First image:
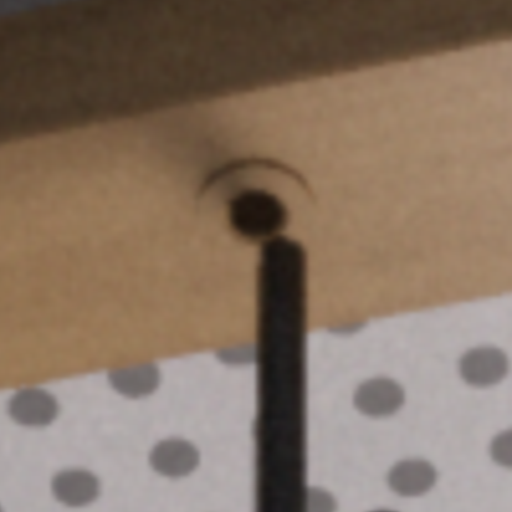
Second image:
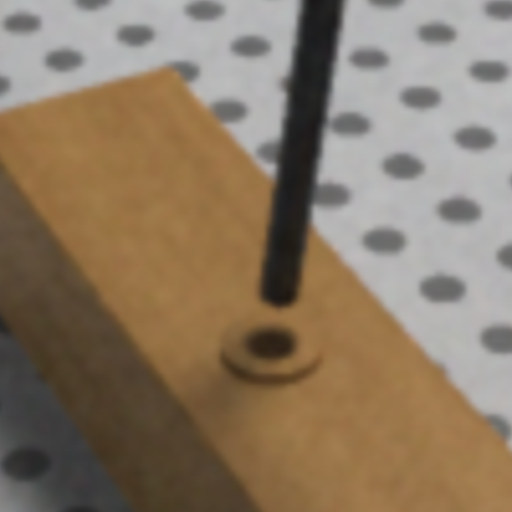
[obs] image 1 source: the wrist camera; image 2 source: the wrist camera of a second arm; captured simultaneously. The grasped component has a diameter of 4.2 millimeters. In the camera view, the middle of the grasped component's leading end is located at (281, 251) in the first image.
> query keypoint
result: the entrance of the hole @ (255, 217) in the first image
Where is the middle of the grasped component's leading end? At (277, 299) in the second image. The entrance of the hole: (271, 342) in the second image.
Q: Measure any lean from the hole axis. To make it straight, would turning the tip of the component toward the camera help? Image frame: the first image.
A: No
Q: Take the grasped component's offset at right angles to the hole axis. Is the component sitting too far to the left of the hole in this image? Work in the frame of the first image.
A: No
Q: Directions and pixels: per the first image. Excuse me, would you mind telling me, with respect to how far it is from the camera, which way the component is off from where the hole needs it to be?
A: Too far from the camera
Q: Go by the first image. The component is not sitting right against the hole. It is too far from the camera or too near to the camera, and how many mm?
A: Too far from the camera, by 1.2 mm.
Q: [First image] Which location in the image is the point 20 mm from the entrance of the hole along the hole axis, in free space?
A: (259, 351)
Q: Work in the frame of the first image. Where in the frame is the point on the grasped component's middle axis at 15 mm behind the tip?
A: (281, 366)
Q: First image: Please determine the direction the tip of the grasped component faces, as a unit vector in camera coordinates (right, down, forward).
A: [0.02, -0.67, 0.74]
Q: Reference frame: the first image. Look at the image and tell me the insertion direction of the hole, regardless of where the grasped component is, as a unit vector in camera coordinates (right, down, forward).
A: [0.00, -0.60, 0.80]
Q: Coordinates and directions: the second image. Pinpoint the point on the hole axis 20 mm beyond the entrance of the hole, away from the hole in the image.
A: (275, 180)
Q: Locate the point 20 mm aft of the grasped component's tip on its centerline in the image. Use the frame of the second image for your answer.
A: (302, 135)
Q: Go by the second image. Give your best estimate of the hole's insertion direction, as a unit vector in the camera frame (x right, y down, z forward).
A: [0.04, 0.77, 0.63]
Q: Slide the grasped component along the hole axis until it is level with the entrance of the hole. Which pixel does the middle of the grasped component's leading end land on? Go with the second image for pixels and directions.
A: (276, 327)
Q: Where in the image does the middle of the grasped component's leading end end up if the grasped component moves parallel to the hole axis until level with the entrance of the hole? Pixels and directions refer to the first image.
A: (280, 228)
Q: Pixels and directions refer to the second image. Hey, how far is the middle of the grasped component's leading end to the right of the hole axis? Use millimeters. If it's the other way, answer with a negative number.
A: 0.5
